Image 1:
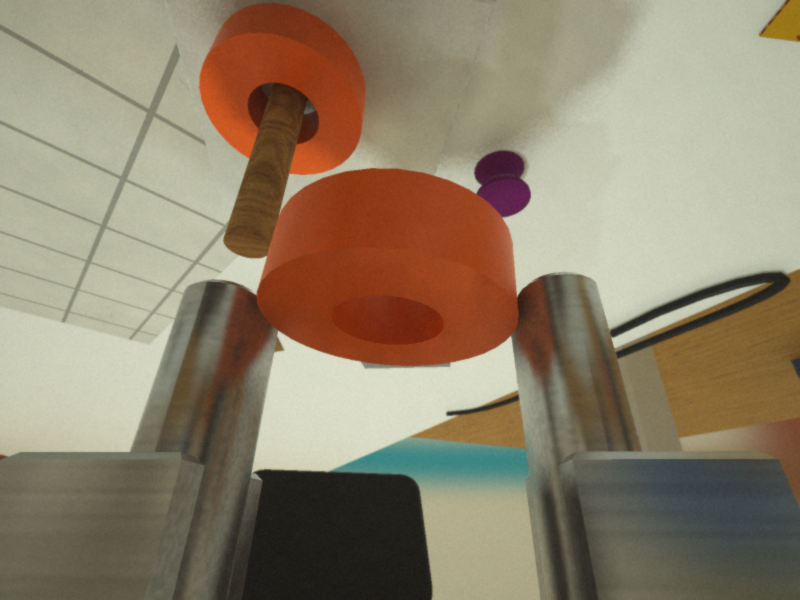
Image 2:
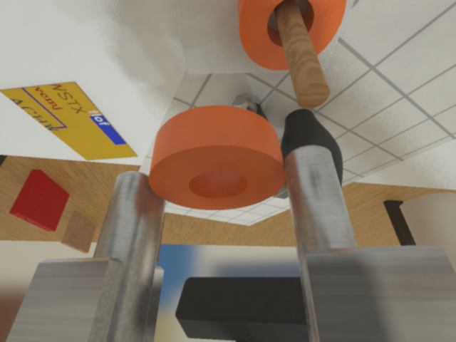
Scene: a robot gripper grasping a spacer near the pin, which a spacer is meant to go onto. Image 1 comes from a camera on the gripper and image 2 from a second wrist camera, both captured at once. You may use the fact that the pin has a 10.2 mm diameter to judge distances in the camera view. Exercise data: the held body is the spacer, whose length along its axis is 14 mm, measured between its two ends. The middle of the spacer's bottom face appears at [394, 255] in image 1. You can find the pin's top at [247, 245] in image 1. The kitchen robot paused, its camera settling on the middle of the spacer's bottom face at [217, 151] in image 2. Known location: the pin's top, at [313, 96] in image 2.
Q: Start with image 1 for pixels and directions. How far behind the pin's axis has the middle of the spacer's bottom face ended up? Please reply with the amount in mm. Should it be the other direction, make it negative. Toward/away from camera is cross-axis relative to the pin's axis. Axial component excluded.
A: -20

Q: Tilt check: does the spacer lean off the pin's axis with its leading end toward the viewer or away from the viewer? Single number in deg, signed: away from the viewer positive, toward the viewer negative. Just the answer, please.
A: -1

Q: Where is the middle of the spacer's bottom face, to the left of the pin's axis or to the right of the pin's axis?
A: right

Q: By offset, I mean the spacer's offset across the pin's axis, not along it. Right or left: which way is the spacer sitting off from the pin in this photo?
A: right
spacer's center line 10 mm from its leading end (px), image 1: [390, 300]
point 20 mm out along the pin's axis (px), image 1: [224, 325]
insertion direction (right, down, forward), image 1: [0.03, -0.87, 0.50]
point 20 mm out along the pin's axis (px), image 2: [328, 146]
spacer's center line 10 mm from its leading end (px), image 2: [218, 174]
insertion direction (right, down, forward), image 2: [-0.01, -0.86, 0.51]
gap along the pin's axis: 9 mm
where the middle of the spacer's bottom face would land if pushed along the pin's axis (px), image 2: [218, 132]
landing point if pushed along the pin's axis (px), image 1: [396, 219]
